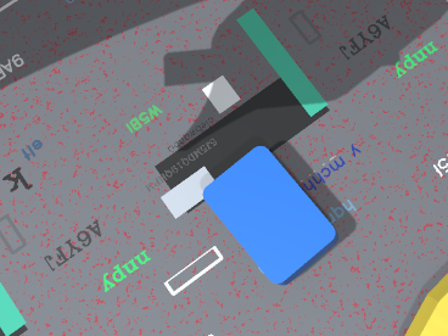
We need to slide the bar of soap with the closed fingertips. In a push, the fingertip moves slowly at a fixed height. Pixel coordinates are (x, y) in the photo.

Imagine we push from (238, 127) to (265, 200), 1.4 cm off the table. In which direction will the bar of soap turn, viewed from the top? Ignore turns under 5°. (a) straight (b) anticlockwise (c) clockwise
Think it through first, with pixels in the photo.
In the photo, it goes mostly down.
The center of mass is at (271, 215).
The push's line passes through the center of mass.
Pushing down, through the center of mass, slides it with almost no turn.
Answer: a
